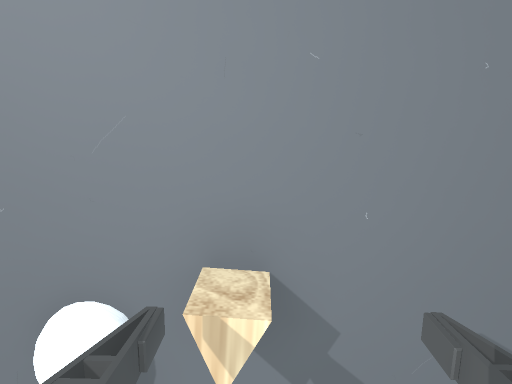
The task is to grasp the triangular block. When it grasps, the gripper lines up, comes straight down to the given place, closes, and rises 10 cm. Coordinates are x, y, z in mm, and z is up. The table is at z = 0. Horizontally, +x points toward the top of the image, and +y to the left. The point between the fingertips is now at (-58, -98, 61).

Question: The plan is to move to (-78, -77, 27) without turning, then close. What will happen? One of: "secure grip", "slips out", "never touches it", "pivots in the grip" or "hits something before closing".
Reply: secure grip

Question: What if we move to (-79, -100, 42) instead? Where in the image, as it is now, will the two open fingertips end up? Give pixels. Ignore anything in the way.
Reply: (185, 345) and (397, 350)

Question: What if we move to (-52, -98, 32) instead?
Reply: (184, 267) and (389, 271)

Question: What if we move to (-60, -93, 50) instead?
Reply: (160, 310) and (392, 314)

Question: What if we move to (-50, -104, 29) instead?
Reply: (200, 260) and (400, 263)

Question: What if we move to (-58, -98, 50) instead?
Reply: (173, 303) and (407, 308)

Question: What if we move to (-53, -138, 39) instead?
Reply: (287, 279) and (506, 283)
